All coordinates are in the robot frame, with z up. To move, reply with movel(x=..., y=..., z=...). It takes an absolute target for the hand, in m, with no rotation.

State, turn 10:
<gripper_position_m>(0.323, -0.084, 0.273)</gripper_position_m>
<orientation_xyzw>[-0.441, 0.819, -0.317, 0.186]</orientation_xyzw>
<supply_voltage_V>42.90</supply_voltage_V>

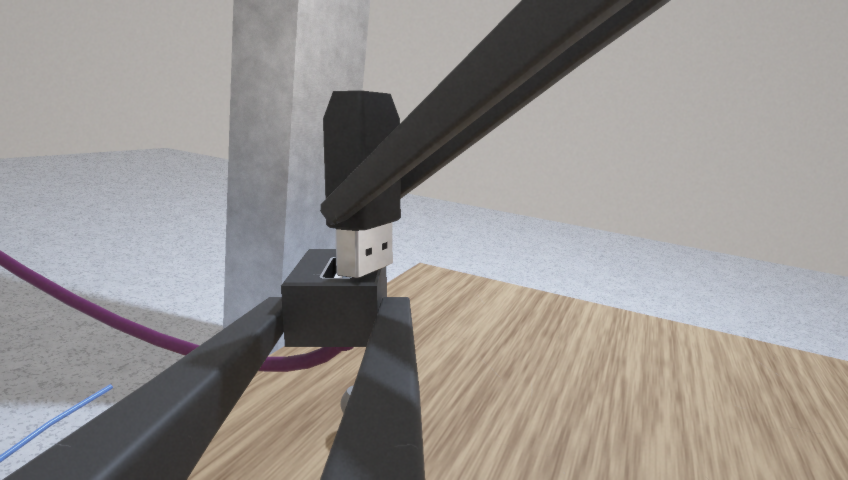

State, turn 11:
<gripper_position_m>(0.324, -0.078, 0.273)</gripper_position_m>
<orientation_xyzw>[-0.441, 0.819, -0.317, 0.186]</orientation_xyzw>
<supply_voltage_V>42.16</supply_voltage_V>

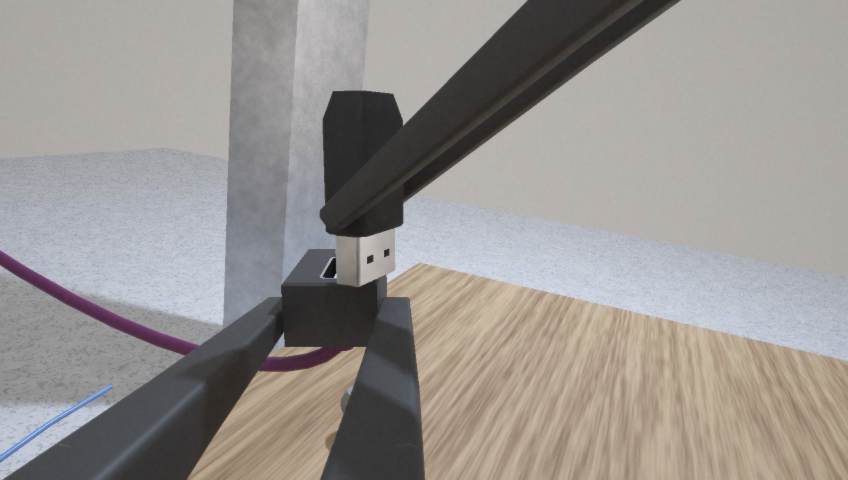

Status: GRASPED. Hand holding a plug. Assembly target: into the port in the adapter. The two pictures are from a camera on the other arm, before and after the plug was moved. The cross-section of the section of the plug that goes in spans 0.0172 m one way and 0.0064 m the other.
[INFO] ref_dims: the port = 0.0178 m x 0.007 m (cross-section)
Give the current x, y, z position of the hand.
(0.324, -0.078, 0.273)

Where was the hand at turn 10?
(0.323, -0.084, 0.273)
